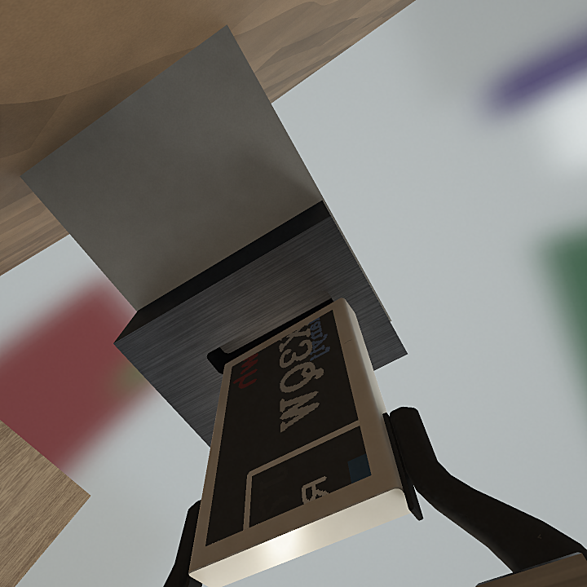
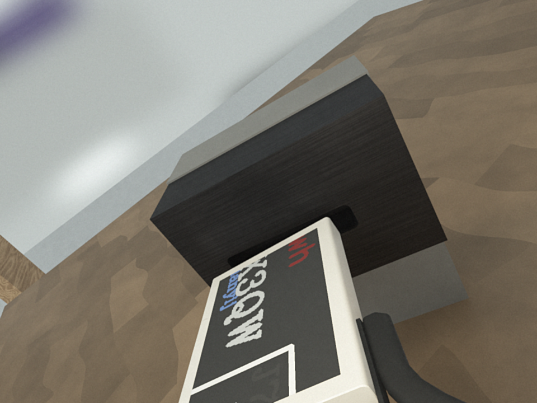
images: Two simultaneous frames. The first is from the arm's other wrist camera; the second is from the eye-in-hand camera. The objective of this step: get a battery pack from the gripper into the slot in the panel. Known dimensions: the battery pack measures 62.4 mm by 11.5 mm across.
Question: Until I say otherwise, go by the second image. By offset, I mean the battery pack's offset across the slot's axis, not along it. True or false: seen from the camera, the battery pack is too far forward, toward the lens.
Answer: False
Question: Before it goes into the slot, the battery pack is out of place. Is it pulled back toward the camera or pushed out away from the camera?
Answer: Pushed out
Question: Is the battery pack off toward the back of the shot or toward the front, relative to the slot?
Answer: Toward the back
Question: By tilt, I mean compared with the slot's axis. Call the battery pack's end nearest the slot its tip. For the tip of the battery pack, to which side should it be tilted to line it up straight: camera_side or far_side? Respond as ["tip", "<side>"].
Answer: ["tip", "camera_side"]
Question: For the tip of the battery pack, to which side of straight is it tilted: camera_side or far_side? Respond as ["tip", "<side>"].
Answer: ["tip", "far_side"]
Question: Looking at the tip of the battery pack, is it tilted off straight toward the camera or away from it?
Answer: Away
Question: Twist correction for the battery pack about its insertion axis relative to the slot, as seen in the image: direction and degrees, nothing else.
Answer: clockwise 3°
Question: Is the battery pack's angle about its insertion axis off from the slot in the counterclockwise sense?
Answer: Yes.
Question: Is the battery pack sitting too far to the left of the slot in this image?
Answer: Yes
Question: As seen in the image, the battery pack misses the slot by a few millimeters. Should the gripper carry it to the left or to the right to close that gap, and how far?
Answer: To the right, 7.5 mm
